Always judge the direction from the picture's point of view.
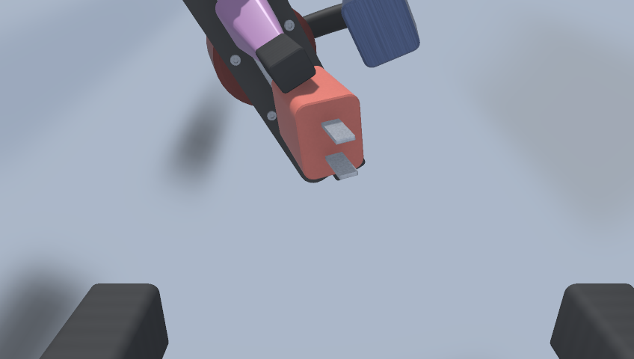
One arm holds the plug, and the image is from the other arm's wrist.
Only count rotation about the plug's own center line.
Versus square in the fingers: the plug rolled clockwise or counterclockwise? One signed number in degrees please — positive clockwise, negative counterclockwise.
21
